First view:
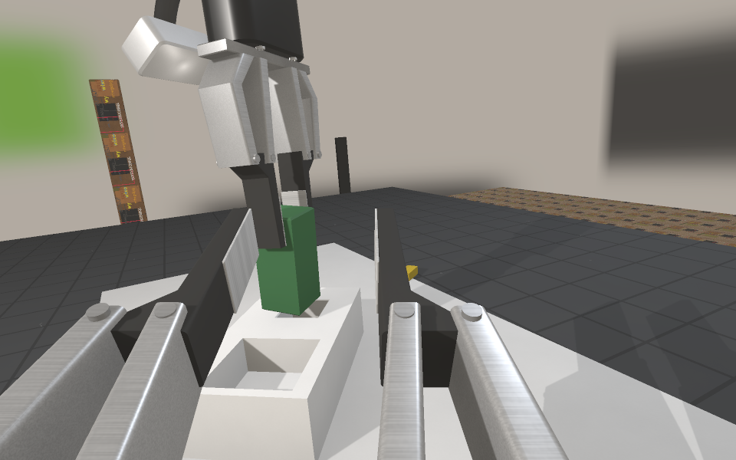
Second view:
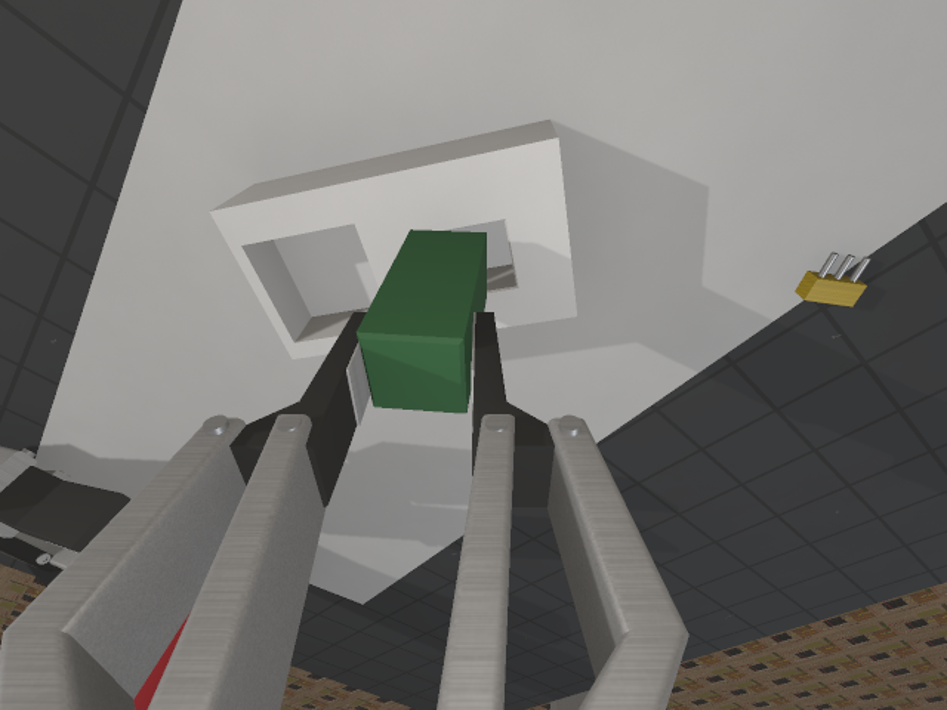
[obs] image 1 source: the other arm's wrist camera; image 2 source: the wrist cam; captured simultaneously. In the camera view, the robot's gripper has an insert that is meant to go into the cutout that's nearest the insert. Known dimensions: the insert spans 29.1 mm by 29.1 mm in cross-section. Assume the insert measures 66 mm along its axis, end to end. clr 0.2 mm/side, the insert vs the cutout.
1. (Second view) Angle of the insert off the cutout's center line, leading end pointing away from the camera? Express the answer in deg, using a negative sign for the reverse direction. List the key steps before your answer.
If it were straight, the insert would be seen about 26° from end-on
It's seen about 31° from end-on
Its rear end leans 31 - 26 = 5° away from the camera, so its leading end points toward the camera
Answer: -5

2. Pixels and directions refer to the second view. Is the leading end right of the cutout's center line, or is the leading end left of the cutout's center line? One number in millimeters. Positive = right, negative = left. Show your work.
Leading end at [450, 263], cutout at [475, 261]
Gap along the axis ≈ 7.5 mm
Pushed straight in, it lands at [452, 255]
Its miss has a component of 23.7 px left
Scale that way ≈ 2.43 px/mm
Offset = 23.7 / 2.43 = 9.8 mm
Answer: -9.8

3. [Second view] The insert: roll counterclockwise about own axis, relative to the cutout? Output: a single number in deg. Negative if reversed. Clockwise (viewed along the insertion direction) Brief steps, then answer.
Across its leading end, its midline runs from [417, 262] to [483, 265]
Matched to the cutout, that would run from [419, 268] to [483, 259]
So it's rolled about 12° clockwise
Answer: -12

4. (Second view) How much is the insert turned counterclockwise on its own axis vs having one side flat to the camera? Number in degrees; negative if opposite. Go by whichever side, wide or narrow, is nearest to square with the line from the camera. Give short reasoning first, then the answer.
Across its leading end, its midline runs from [417, 262] to [483, 265]
Square to the camera, that would run from [418, 252] to [482, 274]
So it's rolled about 18° counterclockwise
Answer: 18

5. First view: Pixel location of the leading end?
[292, 303]

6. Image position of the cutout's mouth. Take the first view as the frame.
[303, 308]

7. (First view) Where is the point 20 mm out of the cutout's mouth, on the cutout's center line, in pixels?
[300, 281]

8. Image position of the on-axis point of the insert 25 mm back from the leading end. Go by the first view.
[288, 270]

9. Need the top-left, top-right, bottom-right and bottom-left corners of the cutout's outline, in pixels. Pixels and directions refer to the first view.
[290, 299], [328, 299], [317, 317], [276, 317]

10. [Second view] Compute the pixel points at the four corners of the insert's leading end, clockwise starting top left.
[414, 231], [483, 233], [484, 293], [420, 290]

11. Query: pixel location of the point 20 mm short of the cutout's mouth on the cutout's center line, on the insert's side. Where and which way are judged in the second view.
[472, 284]

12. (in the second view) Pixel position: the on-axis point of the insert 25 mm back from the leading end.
[439, 298]

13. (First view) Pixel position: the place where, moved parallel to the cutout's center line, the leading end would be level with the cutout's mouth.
[293, 313]

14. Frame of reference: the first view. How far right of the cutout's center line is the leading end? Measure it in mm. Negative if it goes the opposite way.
-7.2
